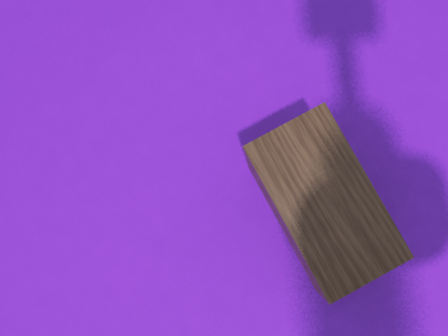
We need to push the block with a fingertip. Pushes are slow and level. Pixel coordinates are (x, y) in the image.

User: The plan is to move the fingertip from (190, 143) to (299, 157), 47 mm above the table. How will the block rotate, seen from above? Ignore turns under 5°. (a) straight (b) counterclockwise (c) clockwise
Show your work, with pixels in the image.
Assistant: In the image, it goes mostly right.
The center of mass is at (320, 206).
The push's line passes above the center of mass.
Pushing right, above the center of mass, turns it clockwise.
Answer: c
